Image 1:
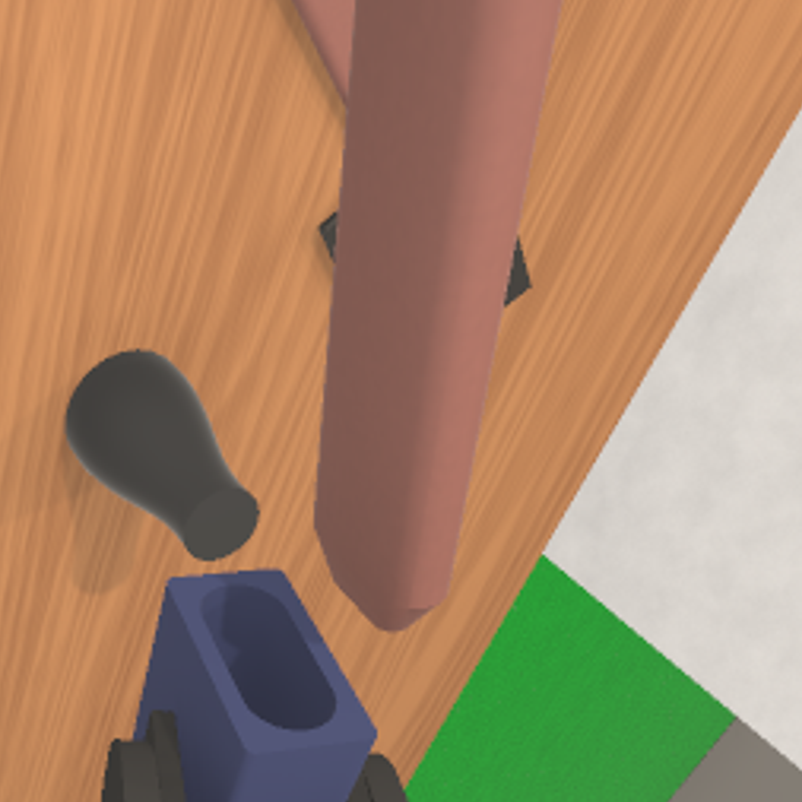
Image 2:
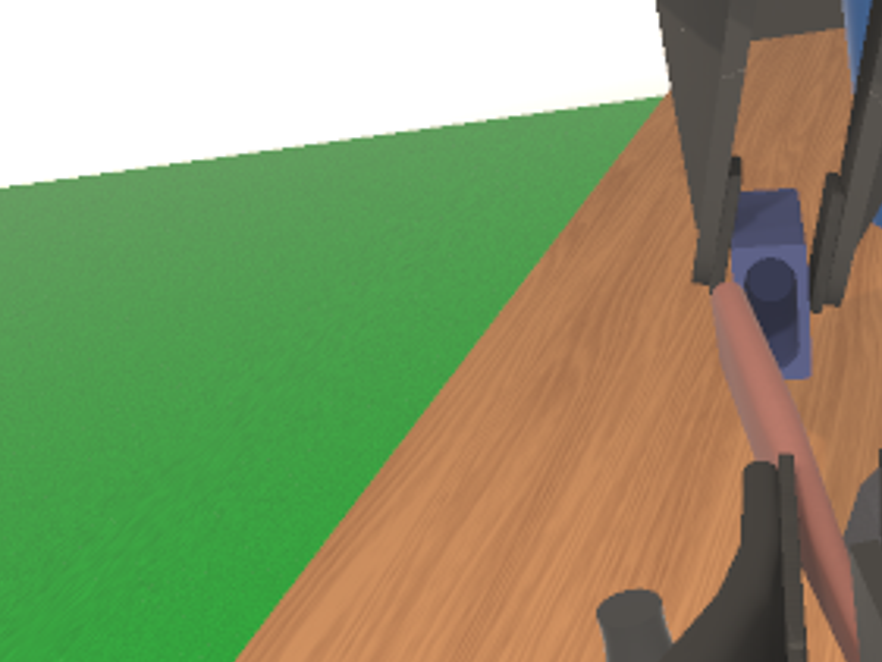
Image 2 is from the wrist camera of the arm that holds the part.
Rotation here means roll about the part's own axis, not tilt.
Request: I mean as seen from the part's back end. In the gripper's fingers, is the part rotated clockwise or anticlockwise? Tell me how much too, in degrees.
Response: 4 degrees anticlockwise

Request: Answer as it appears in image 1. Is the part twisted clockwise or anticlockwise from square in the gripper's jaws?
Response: anticlockwise

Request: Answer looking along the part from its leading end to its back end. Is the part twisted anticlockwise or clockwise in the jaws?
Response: clockwise

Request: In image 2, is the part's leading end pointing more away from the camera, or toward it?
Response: away
